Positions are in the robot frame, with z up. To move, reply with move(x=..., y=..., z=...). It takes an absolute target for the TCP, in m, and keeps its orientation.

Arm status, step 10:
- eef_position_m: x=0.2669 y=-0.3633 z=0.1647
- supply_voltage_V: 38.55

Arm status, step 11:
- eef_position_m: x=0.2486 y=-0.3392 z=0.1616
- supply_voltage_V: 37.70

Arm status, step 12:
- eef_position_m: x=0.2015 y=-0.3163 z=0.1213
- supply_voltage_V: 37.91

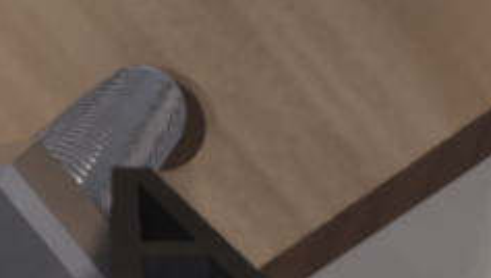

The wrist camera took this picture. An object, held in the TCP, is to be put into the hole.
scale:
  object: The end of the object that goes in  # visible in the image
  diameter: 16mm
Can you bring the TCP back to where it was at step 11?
move(x=0.2486, y=-0.3392, z=0.1616)
